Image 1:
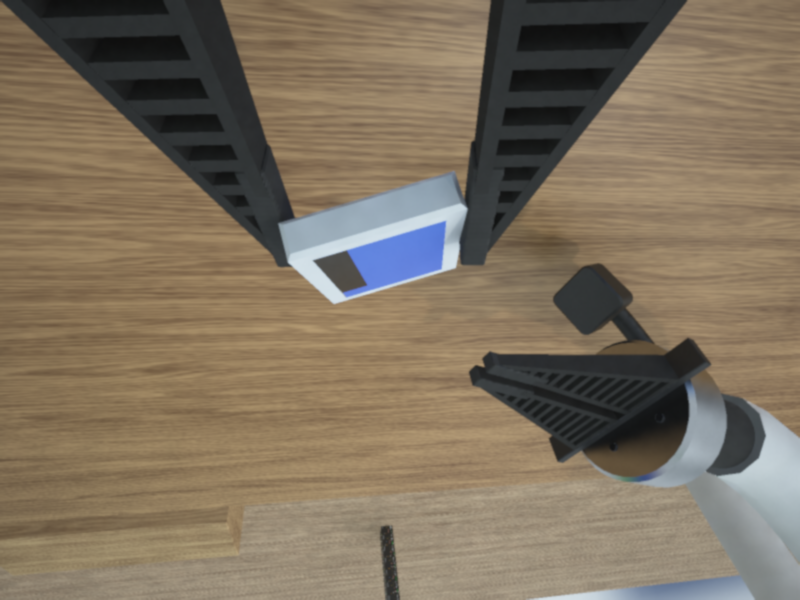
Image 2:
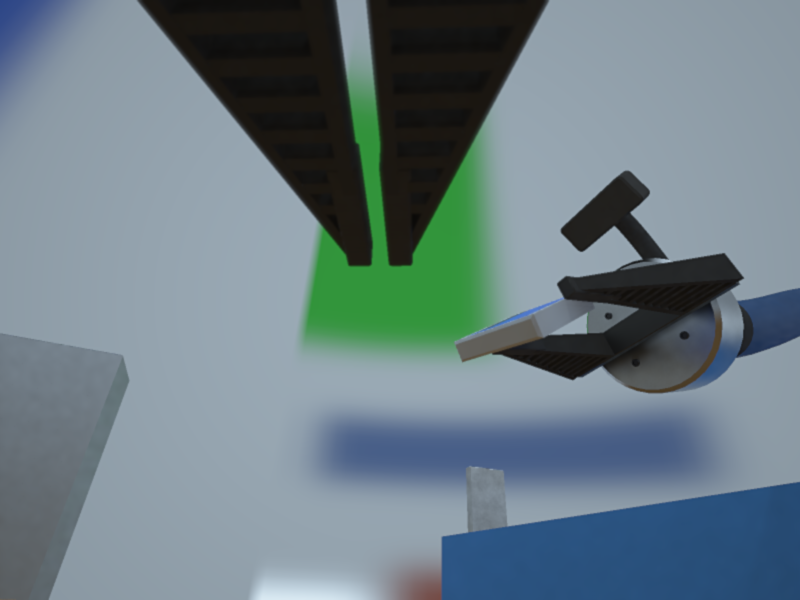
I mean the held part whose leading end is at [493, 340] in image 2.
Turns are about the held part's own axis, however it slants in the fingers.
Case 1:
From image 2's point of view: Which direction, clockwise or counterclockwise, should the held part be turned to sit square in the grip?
Counterclockwise
